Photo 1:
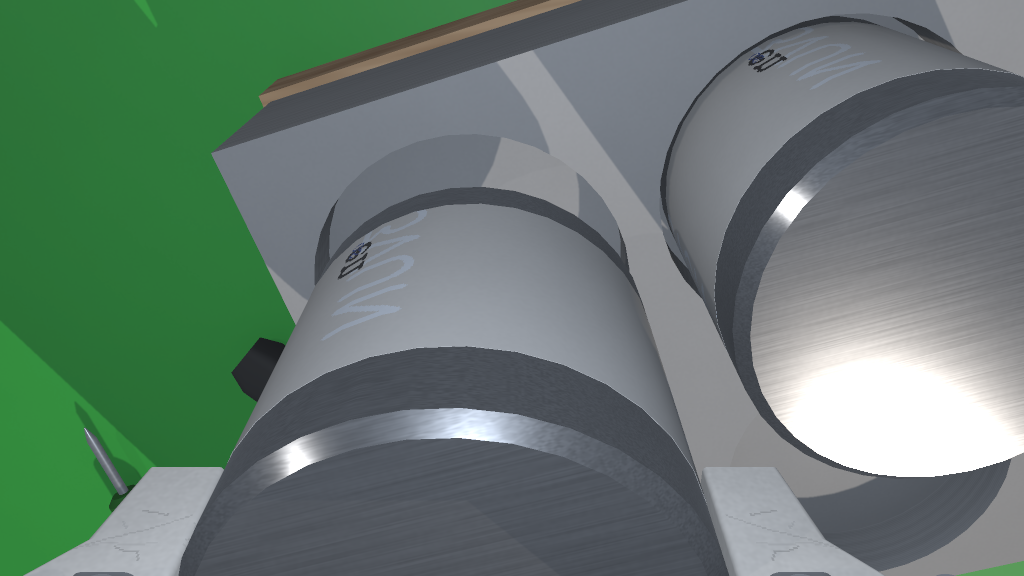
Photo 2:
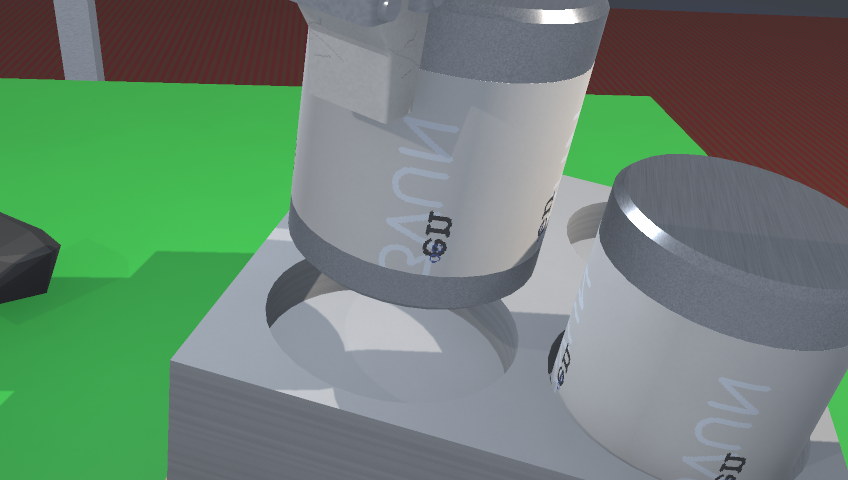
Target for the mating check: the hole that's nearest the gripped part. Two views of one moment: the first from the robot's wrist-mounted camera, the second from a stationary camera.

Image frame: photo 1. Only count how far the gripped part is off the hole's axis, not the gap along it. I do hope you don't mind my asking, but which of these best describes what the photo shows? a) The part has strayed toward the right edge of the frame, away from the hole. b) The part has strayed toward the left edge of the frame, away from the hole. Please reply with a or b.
a
